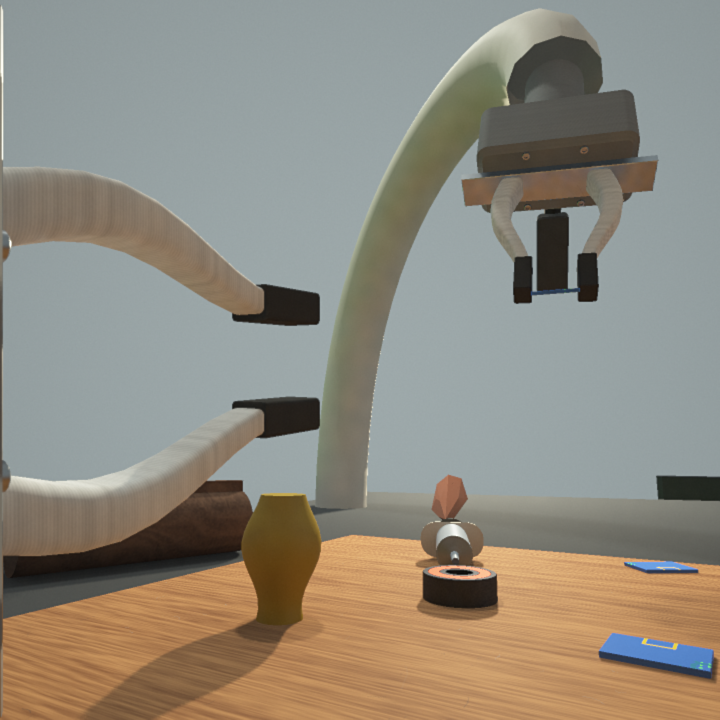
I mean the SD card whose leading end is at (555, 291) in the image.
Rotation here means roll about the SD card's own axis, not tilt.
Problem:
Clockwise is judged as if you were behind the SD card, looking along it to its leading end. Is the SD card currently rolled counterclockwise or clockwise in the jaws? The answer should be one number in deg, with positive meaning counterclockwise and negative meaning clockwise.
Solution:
-3
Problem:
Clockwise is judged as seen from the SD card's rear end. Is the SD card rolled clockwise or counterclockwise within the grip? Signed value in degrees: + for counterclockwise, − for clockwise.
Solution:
-3
